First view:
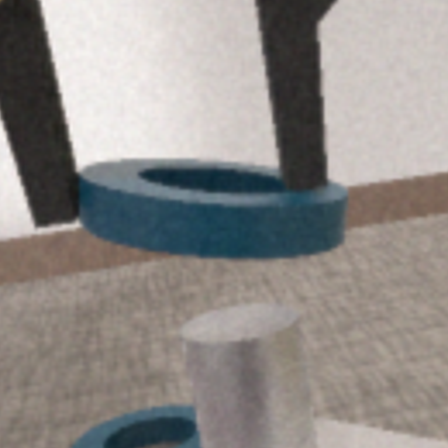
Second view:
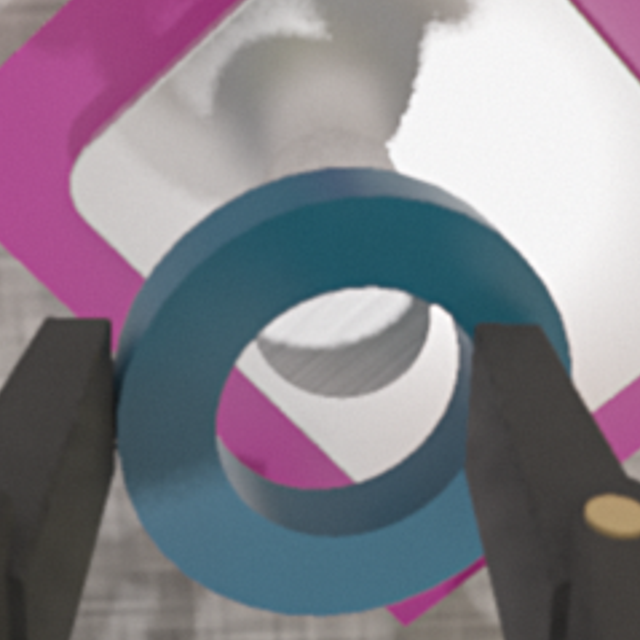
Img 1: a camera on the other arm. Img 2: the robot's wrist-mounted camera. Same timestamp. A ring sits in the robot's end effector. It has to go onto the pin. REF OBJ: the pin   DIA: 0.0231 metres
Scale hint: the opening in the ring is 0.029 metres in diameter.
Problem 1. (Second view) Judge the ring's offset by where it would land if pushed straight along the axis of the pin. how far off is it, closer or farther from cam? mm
closer, 1.8 mm
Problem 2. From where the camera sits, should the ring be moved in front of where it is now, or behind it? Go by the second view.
behind
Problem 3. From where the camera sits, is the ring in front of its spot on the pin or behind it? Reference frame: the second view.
in front
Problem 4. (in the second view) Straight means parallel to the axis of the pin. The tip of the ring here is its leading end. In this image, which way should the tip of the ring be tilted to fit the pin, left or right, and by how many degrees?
Right, 12 degrees
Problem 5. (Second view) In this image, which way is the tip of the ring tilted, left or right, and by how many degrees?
Left, 12 degrees
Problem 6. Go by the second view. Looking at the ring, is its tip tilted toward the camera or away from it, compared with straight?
toward
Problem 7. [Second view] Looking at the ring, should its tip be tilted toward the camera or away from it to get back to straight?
away
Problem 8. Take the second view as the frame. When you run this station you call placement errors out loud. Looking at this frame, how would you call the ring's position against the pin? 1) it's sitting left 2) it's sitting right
1
